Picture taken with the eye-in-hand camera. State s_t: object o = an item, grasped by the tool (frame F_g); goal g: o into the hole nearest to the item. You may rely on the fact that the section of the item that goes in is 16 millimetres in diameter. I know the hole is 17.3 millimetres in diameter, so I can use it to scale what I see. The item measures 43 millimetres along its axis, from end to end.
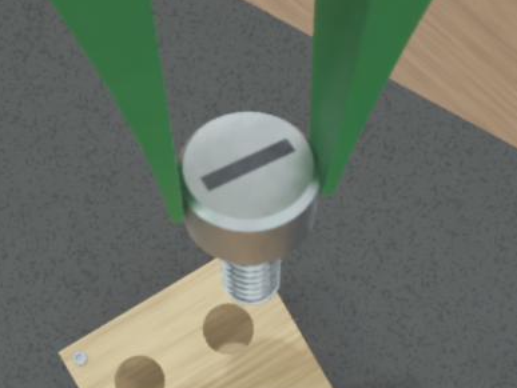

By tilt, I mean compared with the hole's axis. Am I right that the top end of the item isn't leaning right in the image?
No

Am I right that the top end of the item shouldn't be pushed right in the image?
Yes

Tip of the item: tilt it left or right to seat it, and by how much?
Right by 2°

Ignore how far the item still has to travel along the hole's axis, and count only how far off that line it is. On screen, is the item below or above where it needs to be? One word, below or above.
above

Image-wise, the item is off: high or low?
High

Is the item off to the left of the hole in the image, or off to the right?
It's off to the right.

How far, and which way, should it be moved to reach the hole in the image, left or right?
9.5 mm left

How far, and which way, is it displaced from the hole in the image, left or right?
9.5 mm right

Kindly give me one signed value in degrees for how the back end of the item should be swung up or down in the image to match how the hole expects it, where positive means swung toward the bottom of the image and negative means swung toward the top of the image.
+18°
